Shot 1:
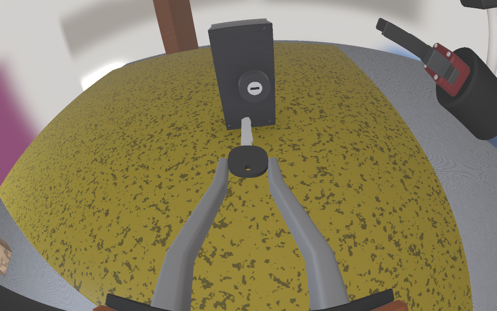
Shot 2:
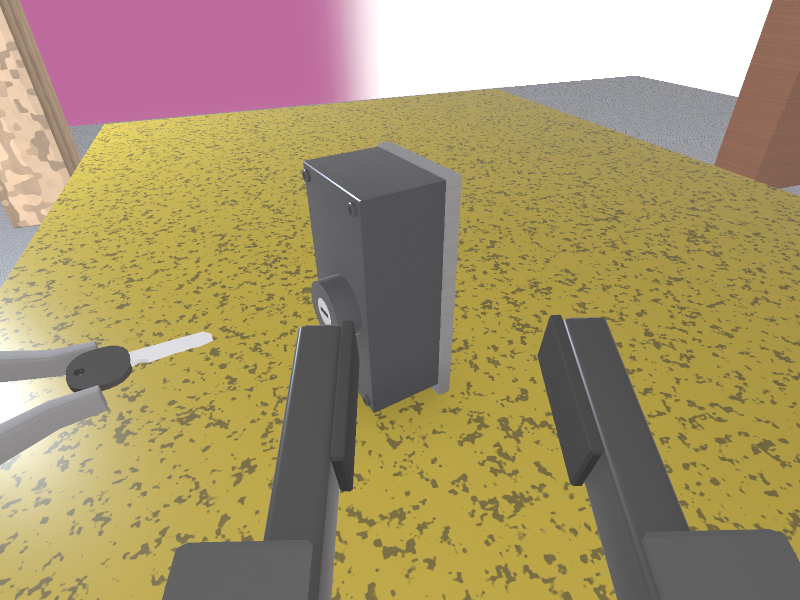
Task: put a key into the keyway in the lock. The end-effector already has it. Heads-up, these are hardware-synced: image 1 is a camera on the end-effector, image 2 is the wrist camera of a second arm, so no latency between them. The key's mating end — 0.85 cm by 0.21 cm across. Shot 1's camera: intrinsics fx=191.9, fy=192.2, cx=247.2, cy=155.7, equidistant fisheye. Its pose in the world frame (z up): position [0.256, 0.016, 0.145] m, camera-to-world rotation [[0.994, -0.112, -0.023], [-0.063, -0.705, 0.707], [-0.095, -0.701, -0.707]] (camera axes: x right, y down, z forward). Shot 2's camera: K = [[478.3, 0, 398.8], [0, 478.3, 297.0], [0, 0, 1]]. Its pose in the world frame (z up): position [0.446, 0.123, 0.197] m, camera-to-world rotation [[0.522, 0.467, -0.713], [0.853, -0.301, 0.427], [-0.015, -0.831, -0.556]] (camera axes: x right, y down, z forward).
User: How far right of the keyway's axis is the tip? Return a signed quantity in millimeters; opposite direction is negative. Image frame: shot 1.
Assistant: -10.7
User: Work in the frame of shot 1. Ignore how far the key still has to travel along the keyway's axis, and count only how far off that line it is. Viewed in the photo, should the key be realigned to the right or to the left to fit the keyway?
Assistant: Right
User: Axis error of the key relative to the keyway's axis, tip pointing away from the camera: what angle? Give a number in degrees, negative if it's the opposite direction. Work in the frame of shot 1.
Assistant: 1
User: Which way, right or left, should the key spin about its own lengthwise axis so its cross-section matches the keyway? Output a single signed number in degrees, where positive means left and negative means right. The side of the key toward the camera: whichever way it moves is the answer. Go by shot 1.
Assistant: 5
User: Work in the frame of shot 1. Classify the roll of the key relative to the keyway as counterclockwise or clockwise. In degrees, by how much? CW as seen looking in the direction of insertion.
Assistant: clockwise, 5 degrees
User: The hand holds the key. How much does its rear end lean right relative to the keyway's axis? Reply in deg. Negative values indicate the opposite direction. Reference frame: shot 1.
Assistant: -3
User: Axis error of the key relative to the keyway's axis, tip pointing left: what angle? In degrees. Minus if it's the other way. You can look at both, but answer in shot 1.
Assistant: -3
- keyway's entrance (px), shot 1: (254, 88)
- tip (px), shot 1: (247, 118)
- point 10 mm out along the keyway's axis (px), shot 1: (255, 92)
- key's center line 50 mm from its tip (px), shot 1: (248, 167)
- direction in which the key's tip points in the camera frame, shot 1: [-0.01, -0.70, 0.72]
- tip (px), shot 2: (212, 337)
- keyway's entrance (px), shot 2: (324, 312)
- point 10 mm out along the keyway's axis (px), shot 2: (304, 318)
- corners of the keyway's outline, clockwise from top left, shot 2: (320, 305), (328, 314), (328, 319), (320, 309)
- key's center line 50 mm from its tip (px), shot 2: (85, 373)
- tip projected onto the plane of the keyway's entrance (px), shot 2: (315, 302)
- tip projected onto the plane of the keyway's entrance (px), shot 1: (244, 90)
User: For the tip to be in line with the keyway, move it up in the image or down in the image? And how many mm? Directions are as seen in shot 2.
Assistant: down, 5.7 mm
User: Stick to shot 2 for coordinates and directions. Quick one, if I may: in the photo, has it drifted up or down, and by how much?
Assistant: Up, 5.7 mm
